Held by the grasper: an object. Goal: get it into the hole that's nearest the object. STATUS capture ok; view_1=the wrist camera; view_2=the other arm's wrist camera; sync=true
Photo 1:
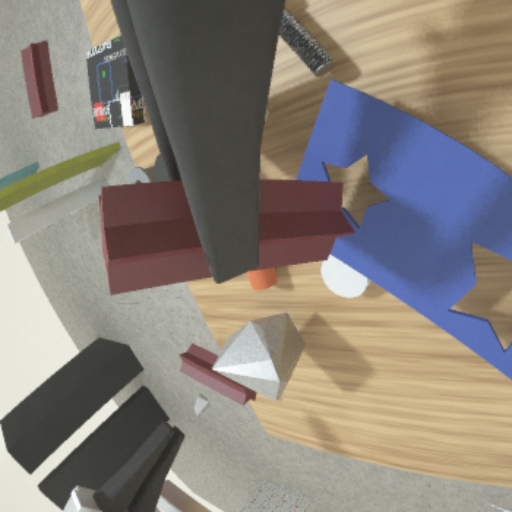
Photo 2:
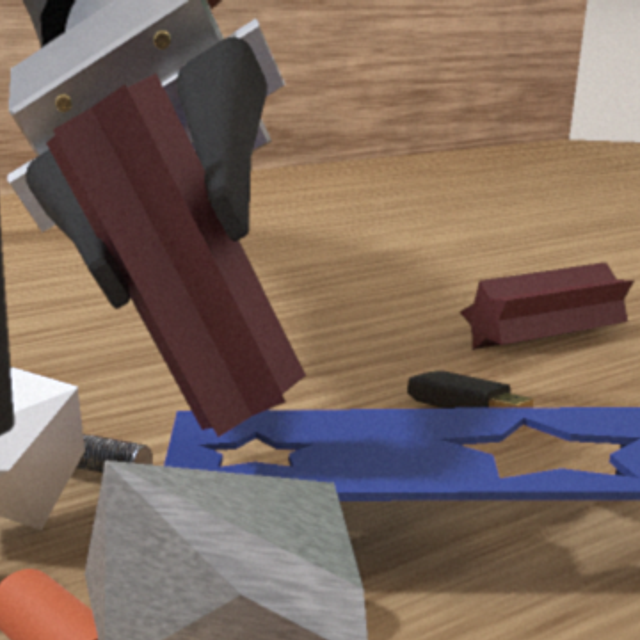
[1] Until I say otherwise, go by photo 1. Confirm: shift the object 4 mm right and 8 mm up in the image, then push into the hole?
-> Not yet. Tilt the object's tail end 25° right and 11° down in the image, pivoting on its tip. Then make that move, and push it straight in.
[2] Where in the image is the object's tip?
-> (326, 218)
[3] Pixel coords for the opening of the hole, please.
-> (350, 190)
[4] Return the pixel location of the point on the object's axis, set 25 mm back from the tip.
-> (272, 220)
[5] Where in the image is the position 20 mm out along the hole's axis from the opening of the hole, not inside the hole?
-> (330, 204)
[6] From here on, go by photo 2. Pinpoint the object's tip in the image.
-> (252, 407)
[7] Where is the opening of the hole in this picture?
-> (255, 450)
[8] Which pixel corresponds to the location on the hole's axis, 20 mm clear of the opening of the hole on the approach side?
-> (256, 378)
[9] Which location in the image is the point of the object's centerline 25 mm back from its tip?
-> (208, 322)
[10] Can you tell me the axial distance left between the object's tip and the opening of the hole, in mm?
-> 15
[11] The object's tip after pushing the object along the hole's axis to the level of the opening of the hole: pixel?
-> (252, 460)
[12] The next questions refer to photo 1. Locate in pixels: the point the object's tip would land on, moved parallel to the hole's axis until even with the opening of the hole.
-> (341, 207)
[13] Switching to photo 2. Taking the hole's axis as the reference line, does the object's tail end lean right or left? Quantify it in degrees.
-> 27° left
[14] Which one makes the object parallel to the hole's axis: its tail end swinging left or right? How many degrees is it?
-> 27° right
